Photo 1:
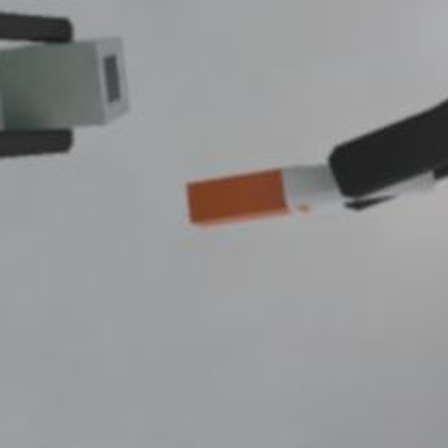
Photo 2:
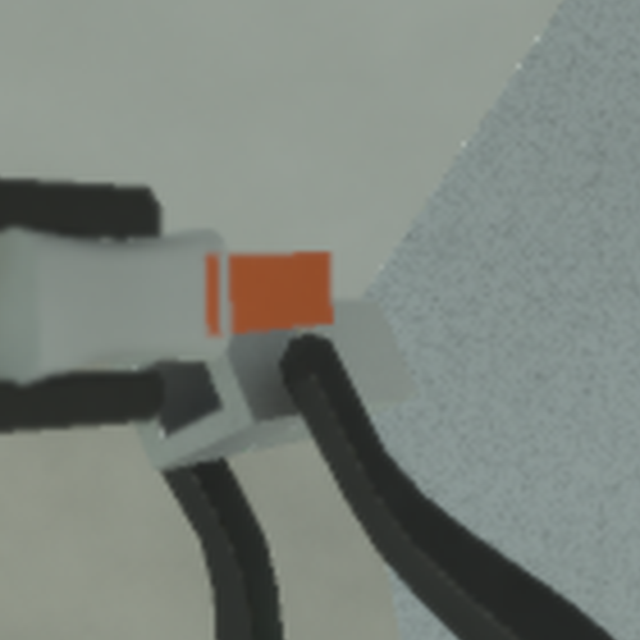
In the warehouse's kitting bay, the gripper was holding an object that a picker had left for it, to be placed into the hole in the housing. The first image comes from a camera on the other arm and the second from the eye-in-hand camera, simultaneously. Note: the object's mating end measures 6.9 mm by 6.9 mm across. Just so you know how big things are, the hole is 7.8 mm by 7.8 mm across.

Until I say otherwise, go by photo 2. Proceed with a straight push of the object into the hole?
No. Swing the object's rear end 6.0° toward the viewer, pivoting on its leading end. Turn it 24.1° anticlockwise, as seen from its rear end. Shift the object 9.3 mm toward the bottom of the picture and 21.6 mm away from the viewer. Then push it straight in.
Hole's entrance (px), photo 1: (113, 78)
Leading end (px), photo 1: (192, 206)
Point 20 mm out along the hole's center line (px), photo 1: (227, 69)
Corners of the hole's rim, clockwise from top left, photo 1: (103, 58), (118, 53), (123, 97), (109, 104)
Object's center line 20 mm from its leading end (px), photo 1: (306, 188)
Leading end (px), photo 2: (303, 288)
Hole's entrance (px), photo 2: (179, 388)
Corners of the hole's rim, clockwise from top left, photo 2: (137, 370), (194, 340), (221, 408), (164, 436)
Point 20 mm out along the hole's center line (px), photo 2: (68, 402)
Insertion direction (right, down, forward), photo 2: [0.37, -0.02, 0.93]
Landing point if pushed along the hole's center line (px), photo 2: (353, 287)
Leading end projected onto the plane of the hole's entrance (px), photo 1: (131, 208)
